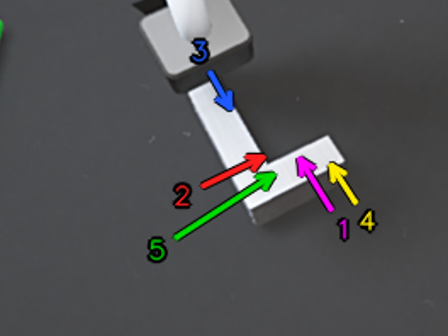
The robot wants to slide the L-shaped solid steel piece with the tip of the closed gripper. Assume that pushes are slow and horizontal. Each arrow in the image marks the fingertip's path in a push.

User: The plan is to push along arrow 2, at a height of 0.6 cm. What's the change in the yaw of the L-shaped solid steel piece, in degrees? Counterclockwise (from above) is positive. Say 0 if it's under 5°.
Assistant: 0
